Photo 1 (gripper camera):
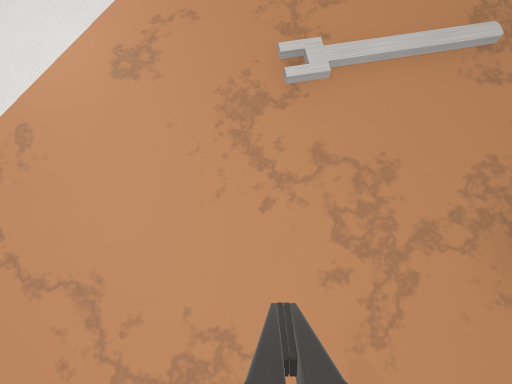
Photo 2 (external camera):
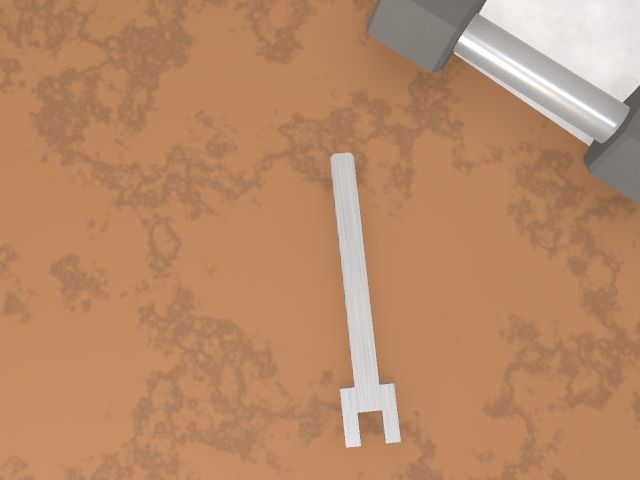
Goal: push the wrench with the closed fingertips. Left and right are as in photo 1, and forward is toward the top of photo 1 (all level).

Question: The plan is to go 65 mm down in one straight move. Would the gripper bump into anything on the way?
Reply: No.
